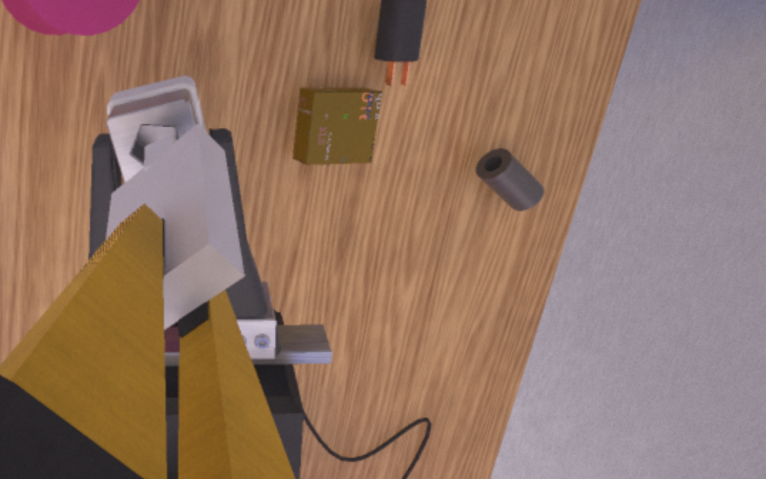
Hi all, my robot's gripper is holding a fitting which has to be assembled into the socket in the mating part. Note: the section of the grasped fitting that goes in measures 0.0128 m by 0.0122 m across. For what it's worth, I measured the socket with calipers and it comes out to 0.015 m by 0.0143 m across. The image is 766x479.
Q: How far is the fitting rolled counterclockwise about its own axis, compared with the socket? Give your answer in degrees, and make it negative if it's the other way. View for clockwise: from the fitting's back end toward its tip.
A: +28.1
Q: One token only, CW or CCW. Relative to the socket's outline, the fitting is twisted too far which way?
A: CCW
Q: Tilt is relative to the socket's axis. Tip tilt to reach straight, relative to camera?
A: 8.6° away from the camera.
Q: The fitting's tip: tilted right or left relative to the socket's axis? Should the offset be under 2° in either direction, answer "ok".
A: left
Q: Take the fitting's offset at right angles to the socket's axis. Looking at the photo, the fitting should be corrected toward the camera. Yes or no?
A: No
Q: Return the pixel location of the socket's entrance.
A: (156, 147)
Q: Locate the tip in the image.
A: (166, 151)
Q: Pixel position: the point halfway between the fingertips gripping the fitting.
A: (171, 247)
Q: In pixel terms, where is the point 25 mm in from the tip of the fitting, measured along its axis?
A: (167, 199)
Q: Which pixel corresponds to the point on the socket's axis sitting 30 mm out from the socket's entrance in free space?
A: (151, 187)
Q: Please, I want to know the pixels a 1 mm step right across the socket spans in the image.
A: 3.4
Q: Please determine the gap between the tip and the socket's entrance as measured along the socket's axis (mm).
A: 8.9
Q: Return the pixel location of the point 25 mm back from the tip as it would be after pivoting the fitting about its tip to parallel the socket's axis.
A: (163, 185)
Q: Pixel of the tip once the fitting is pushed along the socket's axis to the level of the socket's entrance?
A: (167, 140)
